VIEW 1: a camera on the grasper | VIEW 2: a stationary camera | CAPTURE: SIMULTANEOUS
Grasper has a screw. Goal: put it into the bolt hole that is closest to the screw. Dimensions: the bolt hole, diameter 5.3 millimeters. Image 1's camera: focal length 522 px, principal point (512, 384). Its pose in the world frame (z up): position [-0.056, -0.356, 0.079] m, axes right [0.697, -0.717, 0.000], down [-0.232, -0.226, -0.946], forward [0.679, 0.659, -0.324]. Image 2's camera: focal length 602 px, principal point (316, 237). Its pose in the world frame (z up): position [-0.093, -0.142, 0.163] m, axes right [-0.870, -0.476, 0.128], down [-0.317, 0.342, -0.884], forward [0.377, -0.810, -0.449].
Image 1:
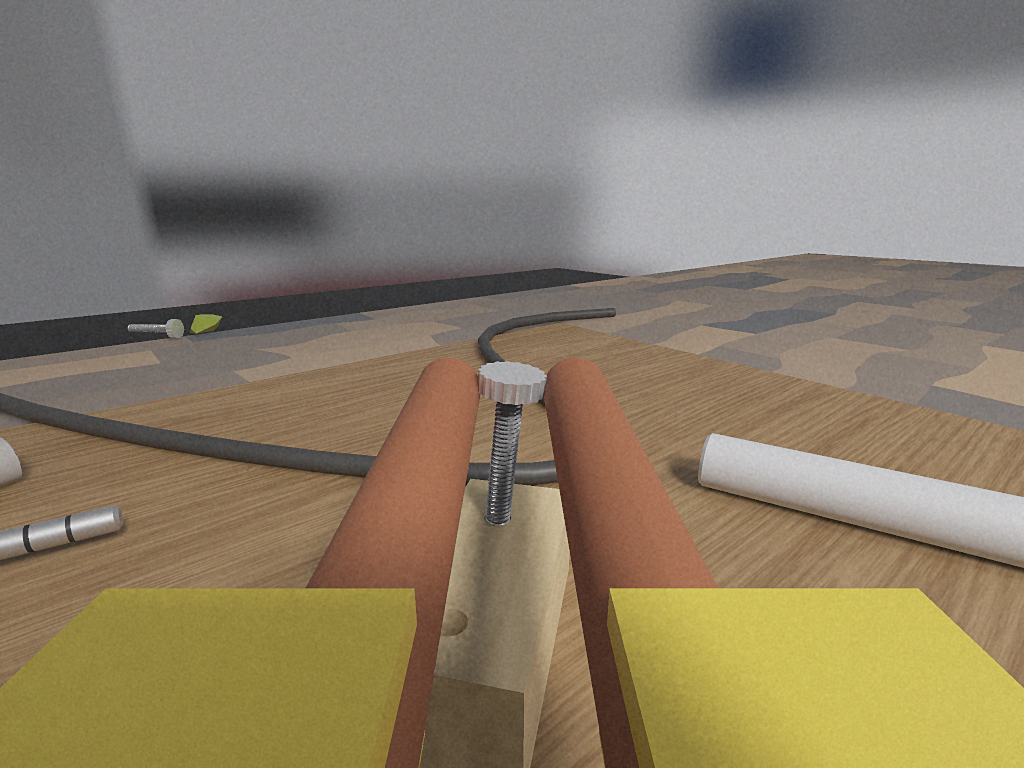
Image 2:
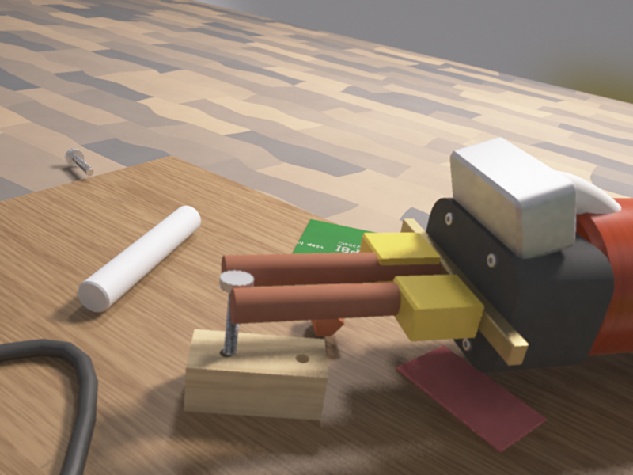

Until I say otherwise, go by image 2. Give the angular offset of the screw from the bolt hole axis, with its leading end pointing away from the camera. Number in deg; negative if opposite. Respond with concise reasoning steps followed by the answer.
Leading end at (229, 352)
30 mm back along its center line: (236, 278)
If it were straight, that would be at (235, 283)
The difference has a component of 4.6 px away from the camera
At about 1.5 px/mm, that's 4.6 / 1.5 = 3.1 mm
Its back end leans asin(3.1 / 30) = 6° that way, so its leading end points toward the camera
So: -6
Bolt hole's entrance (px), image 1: (497, 517)
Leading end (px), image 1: (497, 519)
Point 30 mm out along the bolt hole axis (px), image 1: (496, 372)
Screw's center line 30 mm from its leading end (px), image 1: (512, 375)
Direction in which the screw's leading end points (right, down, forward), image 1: [-0.10, 0.93, 0.35]
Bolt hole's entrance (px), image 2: (226, 352)
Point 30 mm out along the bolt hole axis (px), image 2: (232, 284)
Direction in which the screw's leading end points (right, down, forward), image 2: [-0.13, 0.93, 0.35]
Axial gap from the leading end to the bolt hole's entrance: 0.4 mm
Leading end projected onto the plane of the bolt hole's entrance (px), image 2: (229, 352)
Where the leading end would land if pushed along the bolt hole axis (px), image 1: (497, 520)
